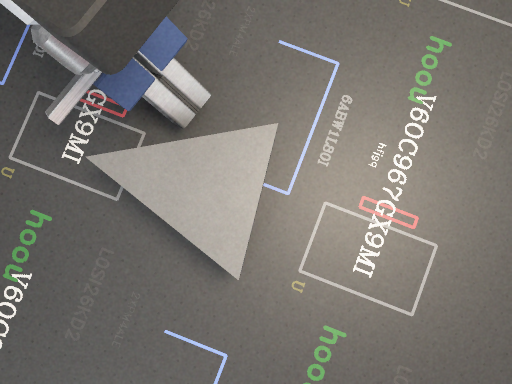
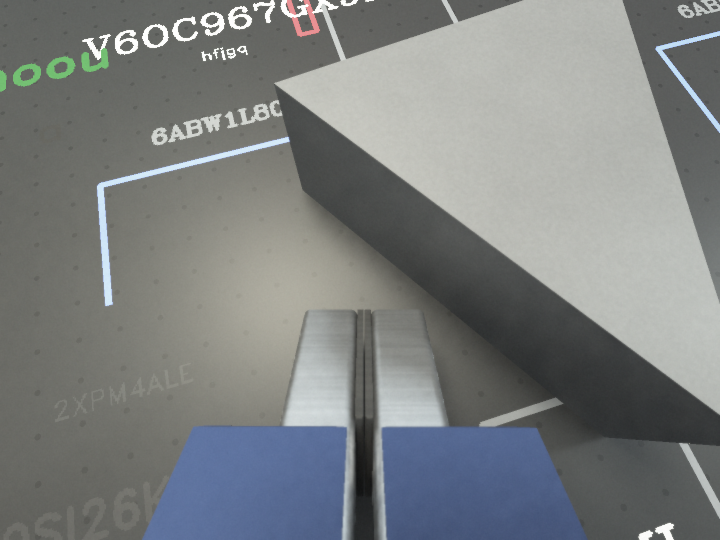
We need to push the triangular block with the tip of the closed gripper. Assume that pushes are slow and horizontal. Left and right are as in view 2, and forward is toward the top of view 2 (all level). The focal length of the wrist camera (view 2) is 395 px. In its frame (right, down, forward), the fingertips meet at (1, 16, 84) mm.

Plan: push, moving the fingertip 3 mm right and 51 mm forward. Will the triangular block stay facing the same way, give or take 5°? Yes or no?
No

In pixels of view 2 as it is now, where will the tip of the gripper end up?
(374, 147)

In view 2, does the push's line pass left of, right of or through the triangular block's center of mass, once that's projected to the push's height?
Left of it

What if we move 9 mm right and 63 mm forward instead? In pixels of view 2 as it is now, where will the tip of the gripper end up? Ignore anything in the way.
(395, 108)
